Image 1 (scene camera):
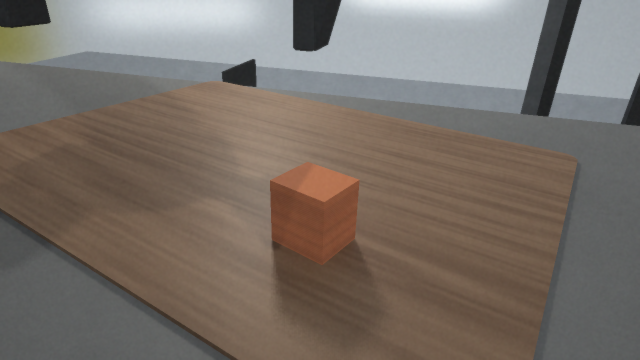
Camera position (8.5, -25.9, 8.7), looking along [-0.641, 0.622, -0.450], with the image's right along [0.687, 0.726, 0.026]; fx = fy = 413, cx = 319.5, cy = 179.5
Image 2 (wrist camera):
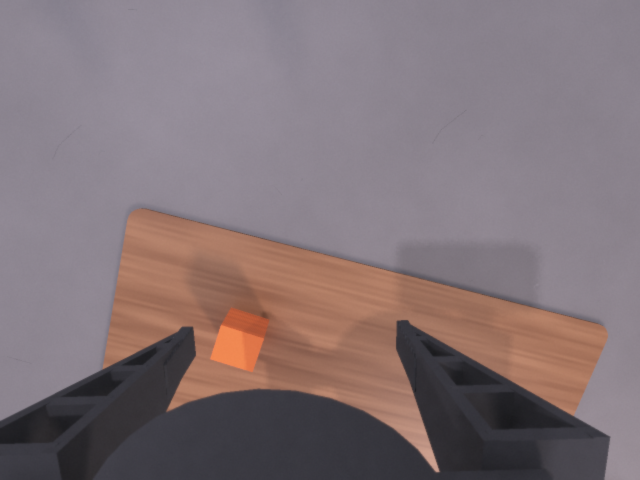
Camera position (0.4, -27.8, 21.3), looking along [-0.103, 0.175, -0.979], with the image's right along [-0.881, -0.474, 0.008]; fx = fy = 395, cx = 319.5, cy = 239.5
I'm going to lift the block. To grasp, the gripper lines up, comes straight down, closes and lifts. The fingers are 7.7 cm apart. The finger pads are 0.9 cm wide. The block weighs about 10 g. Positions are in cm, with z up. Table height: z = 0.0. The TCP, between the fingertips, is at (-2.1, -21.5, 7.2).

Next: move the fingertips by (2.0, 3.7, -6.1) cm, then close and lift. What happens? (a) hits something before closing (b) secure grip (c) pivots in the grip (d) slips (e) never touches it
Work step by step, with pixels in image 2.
Open fingertips: (166, 330) and (307, 326)
Their height above the table: 1.1 cm
Way in: clear.
The fingers overlap it by 1.3 cm from their tips.
Width at the pads: 2.5 cm
Once gripped, the pads press on it about 10° from head-on.
Weight: about 10 g
Center of mass: (241, 338), 0.6 cm horizontally from the middle of where it's gripped
The pads can hold that.
Answer: b

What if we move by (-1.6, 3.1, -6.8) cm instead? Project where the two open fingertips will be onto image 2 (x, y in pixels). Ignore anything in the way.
(234, 343) and (369, 339)

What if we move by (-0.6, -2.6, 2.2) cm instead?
(225, 312) and (467, 305)

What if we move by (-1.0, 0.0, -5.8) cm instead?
(245, 299) and (390, 294)
